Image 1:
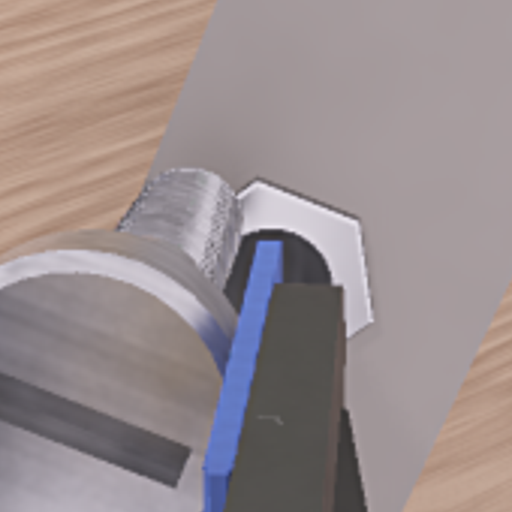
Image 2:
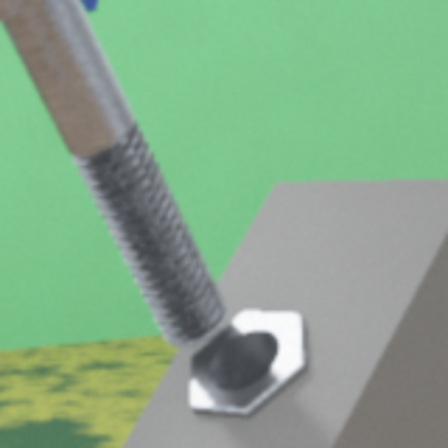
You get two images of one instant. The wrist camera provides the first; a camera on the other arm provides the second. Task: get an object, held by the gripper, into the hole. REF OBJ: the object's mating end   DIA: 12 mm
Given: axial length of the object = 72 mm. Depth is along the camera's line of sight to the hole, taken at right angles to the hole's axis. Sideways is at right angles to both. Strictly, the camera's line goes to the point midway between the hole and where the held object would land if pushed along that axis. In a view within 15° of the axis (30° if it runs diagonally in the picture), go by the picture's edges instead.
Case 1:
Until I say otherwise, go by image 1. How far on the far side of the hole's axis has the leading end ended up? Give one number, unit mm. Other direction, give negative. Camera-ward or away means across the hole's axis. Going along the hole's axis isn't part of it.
-5.2

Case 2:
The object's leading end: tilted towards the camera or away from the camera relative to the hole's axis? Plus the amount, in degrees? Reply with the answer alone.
9.5° away

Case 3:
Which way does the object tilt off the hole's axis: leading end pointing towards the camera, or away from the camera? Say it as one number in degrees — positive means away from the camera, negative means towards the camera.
9.5

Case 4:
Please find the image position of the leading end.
(188, 221)

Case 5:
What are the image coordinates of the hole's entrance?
(272, 284)

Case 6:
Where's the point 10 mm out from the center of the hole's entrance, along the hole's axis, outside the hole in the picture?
(263, 321)

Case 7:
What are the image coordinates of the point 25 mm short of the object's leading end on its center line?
(160, 271)

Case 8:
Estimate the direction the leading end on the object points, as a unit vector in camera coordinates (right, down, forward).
[-0.03, -0.11, 0.99]

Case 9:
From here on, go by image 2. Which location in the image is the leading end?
(197, 326)

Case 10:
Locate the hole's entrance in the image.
(244, 359)

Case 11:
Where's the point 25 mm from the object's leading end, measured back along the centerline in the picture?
(135, 202)

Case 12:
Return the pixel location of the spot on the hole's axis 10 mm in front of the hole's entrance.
(217, 318)

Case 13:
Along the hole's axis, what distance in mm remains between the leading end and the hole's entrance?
2.5 mm

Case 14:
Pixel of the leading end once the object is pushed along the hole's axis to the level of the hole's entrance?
(204, 336)

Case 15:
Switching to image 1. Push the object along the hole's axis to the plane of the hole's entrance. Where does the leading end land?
(192, 212)
